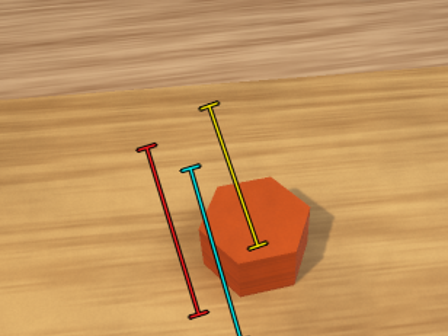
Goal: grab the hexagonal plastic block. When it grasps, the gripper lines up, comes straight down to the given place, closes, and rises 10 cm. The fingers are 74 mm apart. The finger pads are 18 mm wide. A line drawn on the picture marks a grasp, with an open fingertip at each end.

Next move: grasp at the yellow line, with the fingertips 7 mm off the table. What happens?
A finger hits the hexagonal plastic block on the way in.
